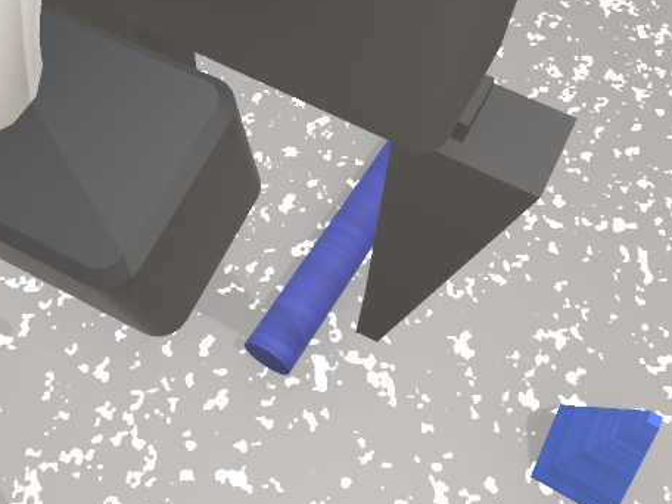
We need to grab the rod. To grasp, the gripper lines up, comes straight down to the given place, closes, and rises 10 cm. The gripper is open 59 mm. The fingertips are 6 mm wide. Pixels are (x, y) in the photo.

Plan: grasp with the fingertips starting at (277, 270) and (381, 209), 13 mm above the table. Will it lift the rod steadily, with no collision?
No
